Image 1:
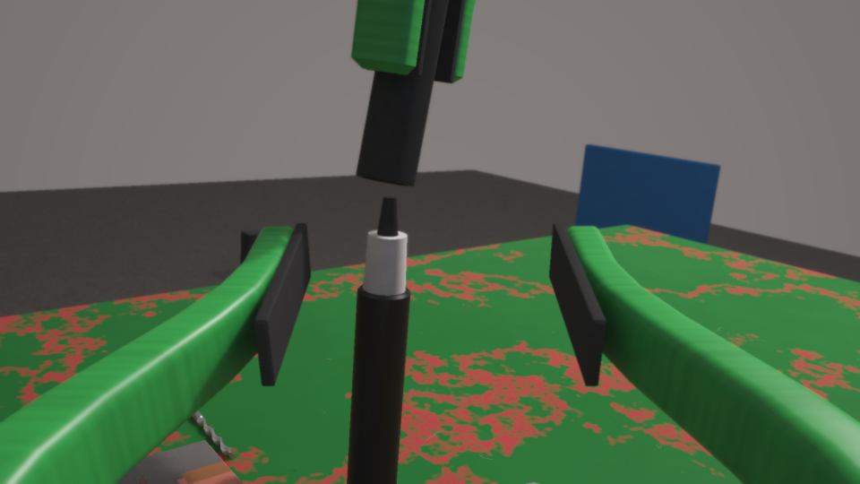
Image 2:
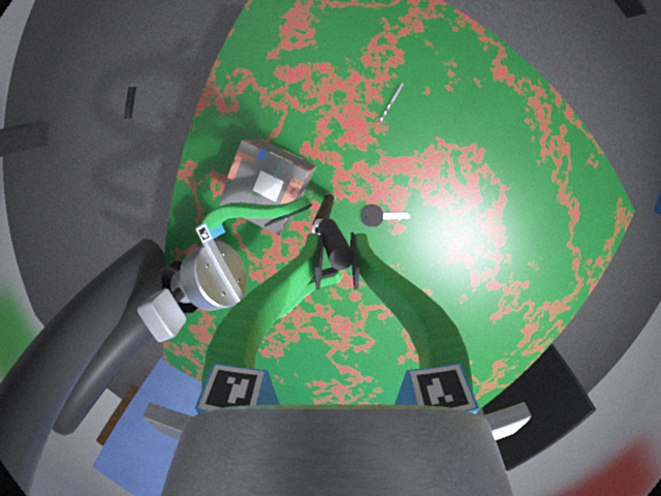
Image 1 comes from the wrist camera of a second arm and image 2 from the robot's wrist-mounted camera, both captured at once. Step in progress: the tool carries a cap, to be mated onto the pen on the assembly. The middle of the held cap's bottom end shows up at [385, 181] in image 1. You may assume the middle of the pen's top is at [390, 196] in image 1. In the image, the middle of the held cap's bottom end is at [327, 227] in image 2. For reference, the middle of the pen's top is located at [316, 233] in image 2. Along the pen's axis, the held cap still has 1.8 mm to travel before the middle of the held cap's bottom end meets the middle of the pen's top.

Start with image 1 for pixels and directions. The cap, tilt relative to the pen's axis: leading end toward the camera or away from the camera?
Toward
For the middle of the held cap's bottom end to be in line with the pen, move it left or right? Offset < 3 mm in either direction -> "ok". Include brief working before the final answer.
Leading end at [385, 181], pen at [390, 196]
Gap along the axis ≈ 1.8 mm
Pushed straight on, it lands at [384, 188]
Its miss has a component of 5.9 px left
Scale that way ≈ 4.37 px/mm
Offset = 5.9 / 4.37 = 1.4 mm
=> ok
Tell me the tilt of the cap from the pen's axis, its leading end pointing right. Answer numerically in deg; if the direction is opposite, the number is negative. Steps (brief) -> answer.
Leading end at [385, 181]
20 mm back along its center line: [400, 97]
If it were straight, that would be at [390, 94]
The difference has a component of 10.3 px right
At about 4.32 px/mm, that's 10.3 / 4.32 = 2.4 mm
Its rear end leans asin(2.4 / 20) = 7° that way, so its leading end points left
=> -7
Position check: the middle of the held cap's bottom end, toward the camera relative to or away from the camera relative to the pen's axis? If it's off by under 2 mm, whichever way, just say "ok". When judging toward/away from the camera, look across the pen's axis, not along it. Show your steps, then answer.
Image 1: leading end at [385, 181], pen at [390, 196]
Image 2: leading end at [327, 227], pen at [316, 233]
Let g be the gap along the axis, d the offset away from image 1's camera, and s the offset to the right in image 1
s ≈ -1.4 mm
In image 1 it looks 3.6 mm out along the axis: 0.98 g + 0.18 d = 3.6
In image 2 it looks -7.1 mm out along the axis: 0.38 g - 0.68 d + 0.63 s = -7.1
Solving: g = 1.8 mm, d = 10.2 mm
=> Away
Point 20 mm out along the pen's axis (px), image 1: [395, 105]
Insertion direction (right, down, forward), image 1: [-0.08, 0.97, 0.24]
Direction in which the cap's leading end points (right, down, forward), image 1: [-0.18, 0.98, 0.01]
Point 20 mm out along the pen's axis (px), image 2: [312, 244]
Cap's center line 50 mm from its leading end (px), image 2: [342, 258]
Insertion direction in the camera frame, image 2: [0.06, -0.38, 0.92]
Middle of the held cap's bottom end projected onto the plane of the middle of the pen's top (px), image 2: [327, 226]
